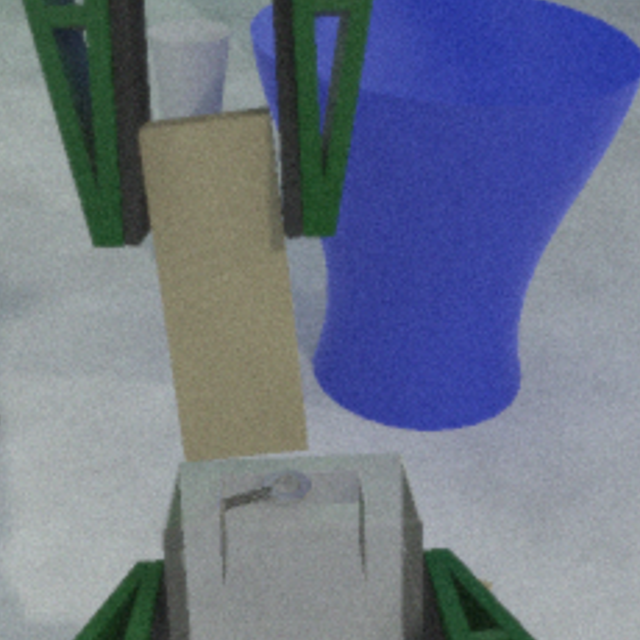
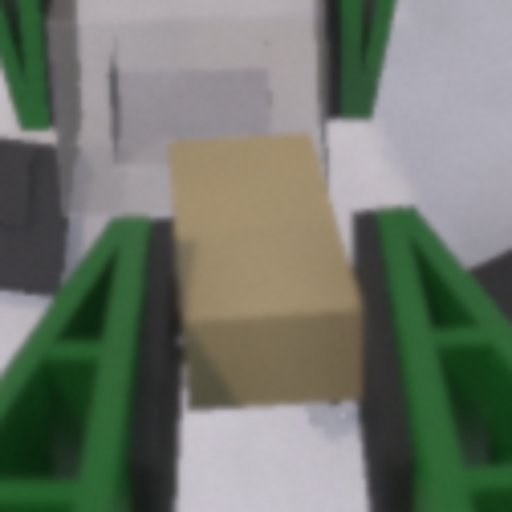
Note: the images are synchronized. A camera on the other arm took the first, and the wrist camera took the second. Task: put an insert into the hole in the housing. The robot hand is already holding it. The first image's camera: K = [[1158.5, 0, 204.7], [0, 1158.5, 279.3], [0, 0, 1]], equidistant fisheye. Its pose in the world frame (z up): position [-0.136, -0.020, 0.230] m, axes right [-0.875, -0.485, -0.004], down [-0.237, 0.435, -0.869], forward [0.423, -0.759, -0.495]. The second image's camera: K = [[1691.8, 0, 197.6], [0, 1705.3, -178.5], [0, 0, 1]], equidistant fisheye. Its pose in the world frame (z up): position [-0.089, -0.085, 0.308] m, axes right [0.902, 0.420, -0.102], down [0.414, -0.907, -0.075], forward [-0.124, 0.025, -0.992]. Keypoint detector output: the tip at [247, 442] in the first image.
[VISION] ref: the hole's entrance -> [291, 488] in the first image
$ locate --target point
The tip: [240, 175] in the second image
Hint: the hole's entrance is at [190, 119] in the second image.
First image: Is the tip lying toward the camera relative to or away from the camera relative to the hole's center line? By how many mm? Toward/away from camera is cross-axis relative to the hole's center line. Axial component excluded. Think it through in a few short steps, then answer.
The first image: tip at [247, 442], hole at [291, 488]
The second image: tip at [240, 175], hole at [190, 119]
Let g be the gap along the axis, d the offset away from the first image's camera, and s the offset to the right in the first image
s ≈ -4.5 mm
In the first image it looks 5.1 mm out along the axis: 0.93 g + 0.36 d + 0.01 s = 5.1
In the second image it looks 4.8 mm out along the axis: 0.41 g + 0.9 d + 0.11 s = 4.8
Solving: g = 4.0 mm, d = 4.1 mm
=> Away, 4.1 mm
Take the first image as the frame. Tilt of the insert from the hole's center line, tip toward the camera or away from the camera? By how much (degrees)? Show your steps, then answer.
If it were straight, the insert would be seen about 71° from end-on
It's seen about 68° from end-on
Its back end leans 71 - 68 = 3° toward the camera, so its tip points away from the camera
=> Away, 3°
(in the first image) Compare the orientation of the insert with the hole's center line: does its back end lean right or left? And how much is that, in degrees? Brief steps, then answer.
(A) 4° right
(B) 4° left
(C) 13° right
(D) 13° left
Tip at [247, 442]
30 mm back along its center line: [211, 167]
If it were straight, that would be at [232, 164]
The difference has a component of 20.5 px left
At about 9.81 px/mm, that's 20.5 / 9.81 = 2.1 mm
Its back end leans asin(2.1 / 30) = 4° that way, so its tip points right
=> B
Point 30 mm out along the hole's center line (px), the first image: [279, 204]
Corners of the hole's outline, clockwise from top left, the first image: [223, 475], [358, 469], [364, 501], [219, 507]
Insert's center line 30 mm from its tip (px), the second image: [268, 328]
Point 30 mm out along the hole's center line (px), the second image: [181, 279]
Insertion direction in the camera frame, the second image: [0.02, -0.25, 0.97]
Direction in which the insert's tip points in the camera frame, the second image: [-0.05, -0.19, 0.98]
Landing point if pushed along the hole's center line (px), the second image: [240, 156]
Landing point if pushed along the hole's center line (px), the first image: [249, 476]
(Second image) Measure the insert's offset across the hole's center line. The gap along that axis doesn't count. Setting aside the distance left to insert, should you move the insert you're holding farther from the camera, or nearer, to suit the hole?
Nearer
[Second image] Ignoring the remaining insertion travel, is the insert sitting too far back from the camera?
Yes.
